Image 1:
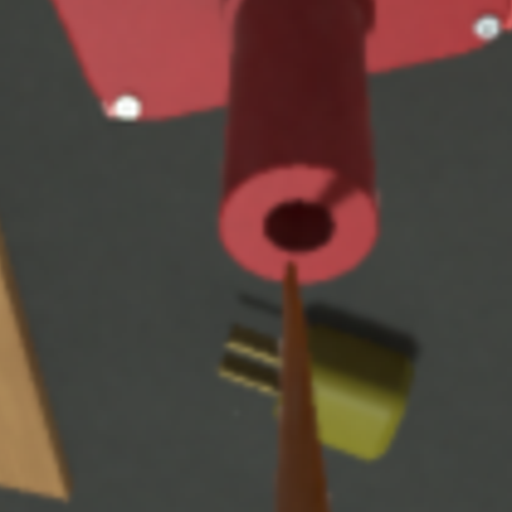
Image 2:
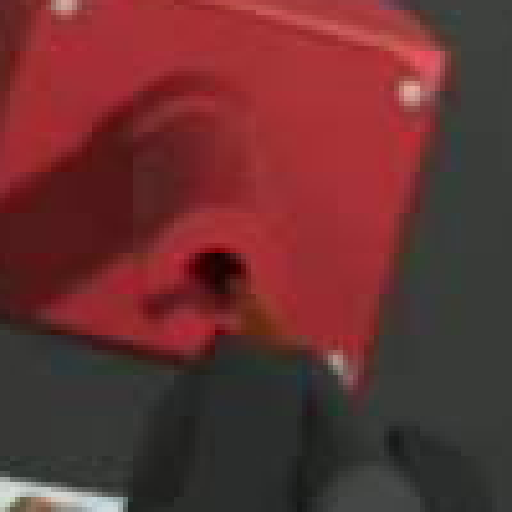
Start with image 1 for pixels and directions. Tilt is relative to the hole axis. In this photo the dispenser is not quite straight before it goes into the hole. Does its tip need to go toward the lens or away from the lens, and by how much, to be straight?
Away from the lens, 9°
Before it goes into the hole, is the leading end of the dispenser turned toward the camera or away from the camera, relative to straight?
toward
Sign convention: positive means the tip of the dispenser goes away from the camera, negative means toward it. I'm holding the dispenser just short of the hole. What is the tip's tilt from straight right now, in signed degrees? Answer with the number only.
-9
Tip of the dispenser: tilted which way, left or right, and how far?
2° to the left
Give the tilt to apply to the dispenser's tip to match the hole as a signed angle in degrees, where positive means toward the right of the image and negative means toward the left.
+2°
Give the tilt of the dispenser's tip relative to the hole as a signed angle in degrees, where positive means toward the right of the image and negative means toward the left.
-2°
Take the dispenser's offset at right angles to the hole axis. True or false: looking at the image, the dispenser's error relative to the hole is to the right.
False
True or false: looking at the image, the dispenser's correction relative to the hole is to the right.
True
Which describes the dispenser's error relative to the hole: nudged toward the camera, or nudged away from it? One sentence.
It's nudged away from the camera.
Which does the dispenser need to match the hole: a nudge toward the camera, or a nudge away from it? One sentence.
It needs a nudge toward the camera.
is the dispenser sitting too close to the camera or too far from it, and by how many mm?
too far from the camera, 2.8 mm
